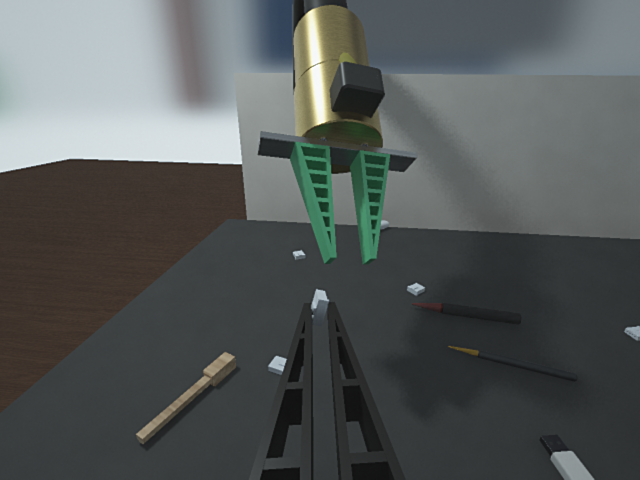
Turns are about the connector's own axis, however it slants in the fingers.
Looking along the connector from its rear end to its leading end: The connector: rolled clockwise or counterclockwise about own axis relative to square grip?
clockwise
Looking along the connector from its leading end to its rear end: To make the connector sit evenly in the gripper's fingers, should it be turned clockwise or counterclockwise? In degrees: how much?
clockwise, 17 degrees
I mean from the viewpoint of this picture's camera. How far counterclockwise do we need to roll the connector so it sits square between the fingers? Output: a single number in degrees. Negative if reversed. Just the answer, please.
17
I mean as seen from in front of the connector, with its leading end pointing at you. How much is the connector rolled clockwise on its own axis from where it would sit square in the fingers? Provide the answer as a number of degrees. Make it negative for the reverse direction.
-17
